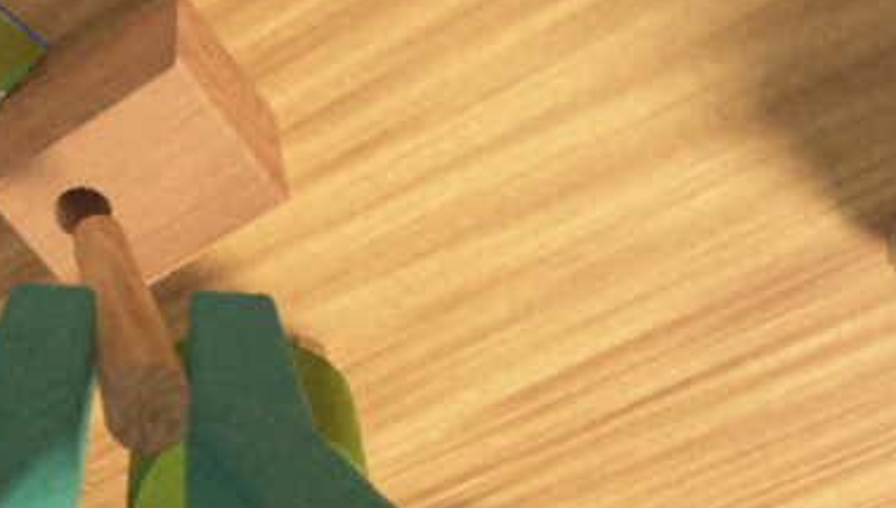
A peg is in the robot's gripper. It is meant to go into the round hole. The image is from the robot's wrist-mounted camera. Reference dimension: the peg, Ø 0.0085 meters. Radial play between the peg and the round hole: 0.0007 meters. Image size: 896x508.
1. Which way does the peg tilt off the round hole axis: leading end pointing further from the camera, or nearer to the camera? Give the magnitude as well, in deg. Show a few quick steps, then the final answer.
If it were straight, the peg would be seen about 33° from end-on
It's seen about 12° from end-on
Its tail end leans 33 - 12 = 21° nearer to the camera, so its leading end points further from the camera
So: 21 degrees further

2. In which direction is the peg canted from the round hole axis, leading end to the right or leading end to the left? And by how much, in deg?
5 degrees left

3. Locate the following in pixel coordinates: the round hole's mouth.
(83, 213)

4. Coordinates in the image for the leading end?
(99, 241)

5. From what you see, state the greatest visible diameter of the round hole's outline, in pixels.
60

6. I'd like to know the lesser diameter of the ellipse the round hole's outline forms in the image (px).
51

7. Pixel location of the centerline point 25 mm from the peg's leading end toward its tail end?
(110, 279)

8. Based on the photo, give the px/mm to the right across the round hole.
6.1

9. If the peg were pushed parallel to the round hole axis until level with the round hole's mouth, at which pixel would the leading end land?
(103, 214)

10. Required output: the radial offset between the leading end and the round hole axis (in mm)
3.3
